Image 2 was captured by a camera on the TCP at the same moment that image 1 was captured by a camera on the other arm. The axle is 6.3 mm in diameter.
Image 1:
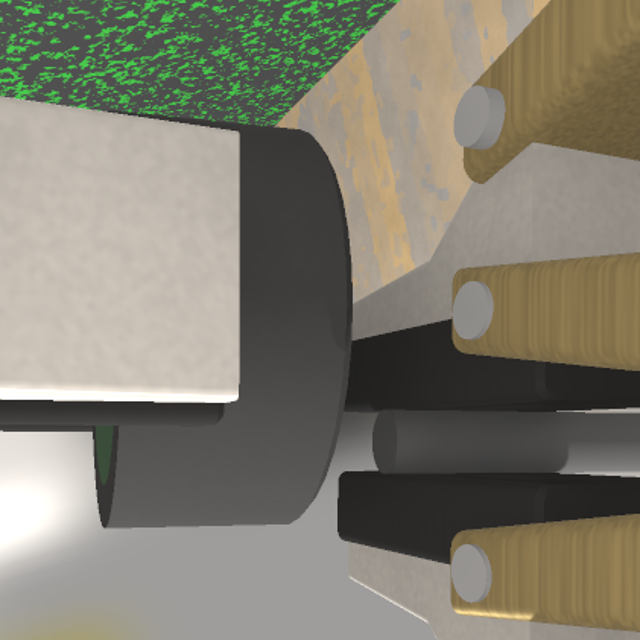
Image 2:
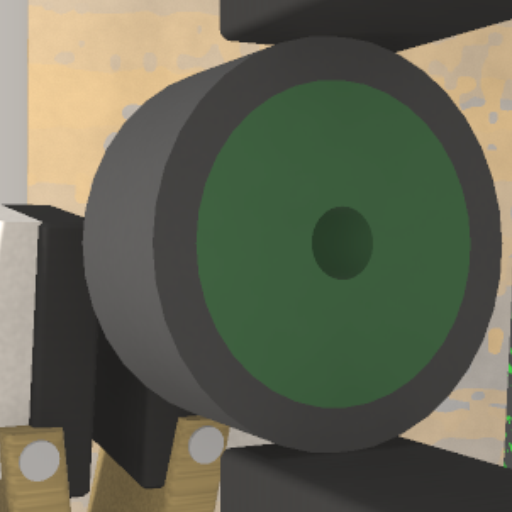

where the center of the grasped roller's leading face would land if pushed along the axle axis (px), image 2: [210, 242]
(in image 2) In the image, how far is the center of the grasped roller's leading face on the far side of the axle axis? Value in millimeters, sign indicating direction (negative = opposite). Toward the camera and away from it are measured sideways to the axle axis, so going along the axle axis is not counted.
+10.8
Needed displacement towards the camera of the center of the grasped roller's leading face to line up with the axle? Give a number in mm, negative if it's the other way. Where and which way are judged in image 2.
+10.8
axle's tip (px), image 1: [384, 441]
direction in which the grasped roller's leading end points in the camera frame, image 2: [-0.41, 0.03, 0.91]
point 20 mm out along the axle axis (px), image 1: [183, 441]
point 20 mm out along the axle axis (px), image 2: [203, 299]
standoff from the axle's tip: 8.4 mm
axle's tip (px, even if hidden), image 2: [124, 290]
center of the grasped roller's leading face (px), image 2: [245, 242]
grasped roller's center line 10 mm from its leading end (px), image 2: [293, 243]
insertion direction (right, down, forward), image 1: [0.97, 0.00, 0.26]
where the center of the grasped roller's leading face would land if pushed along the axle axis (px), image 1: [364, 336]
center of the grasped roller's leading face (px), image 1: [287, 333]
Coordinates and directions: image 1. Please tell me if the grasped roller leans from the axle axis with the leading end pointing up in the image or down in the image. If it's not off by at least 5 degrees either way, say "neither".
neither
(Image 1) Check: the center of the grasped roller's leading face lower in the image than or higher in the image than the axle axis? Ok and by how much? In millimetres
10.7 mm higher
